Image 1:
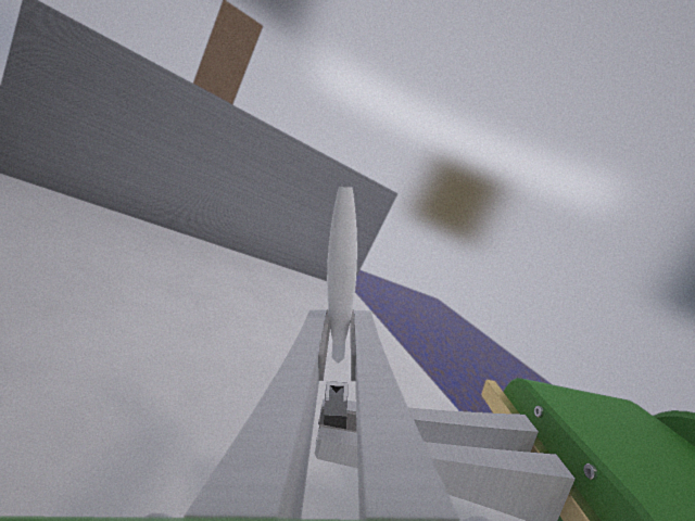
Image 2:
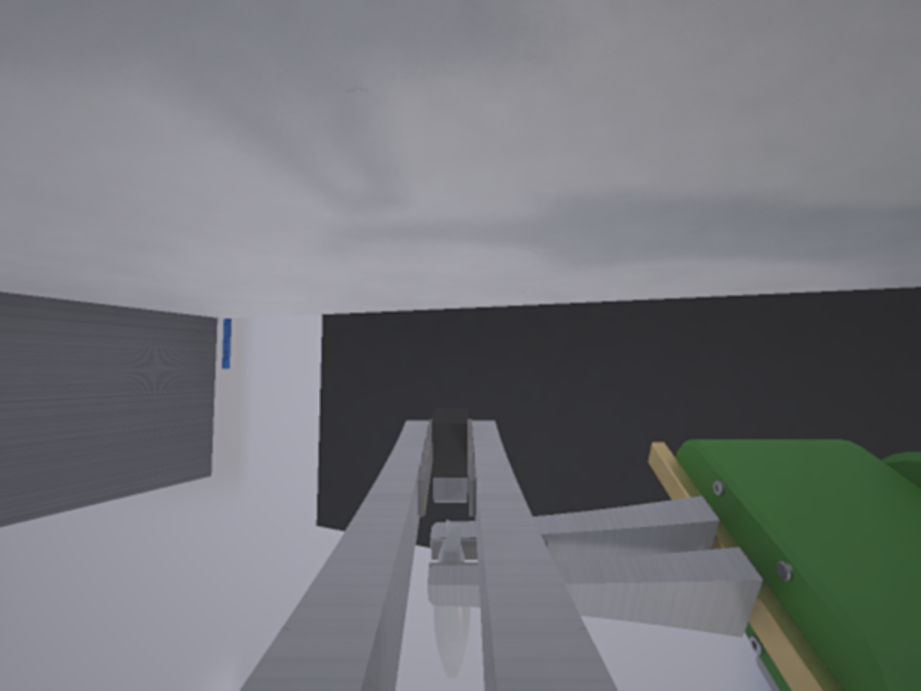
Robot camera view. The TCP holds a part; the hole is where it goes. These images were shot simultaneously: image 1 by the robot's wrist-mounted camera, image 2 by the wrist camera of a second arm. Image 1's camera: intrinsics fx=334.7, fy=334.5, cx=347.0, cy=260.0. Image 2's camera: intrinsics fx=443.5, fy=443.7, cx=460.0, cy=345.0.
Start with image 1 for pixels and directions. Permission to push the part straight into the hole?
Yes. It's lined up and straight, so guide it straight in.
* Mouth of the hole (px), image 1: (336, 388)
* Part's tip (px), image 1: (338, 360)
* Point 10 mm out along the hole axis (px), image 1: (337, 365)
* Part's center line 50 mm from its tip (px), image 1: (343, 235)
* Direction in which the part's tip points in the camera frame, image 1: [-0.04, 0.98, 0.21]
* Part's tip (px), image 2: (451, 525)
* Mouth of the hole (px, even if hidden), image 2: (450, 493)
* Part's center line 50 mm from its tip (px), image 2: (452, 637)
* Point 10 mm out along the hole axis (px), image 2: (451, 519)
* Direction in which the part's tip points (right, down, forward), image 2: [0.00, -0.94, -0.35]
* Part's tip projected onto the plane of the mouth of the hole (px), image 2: (450, 493)
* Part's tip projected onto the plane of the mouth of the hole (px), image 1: (336, 388)
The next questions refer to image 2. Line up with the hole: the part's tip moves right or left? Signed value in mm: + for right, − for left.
0.0
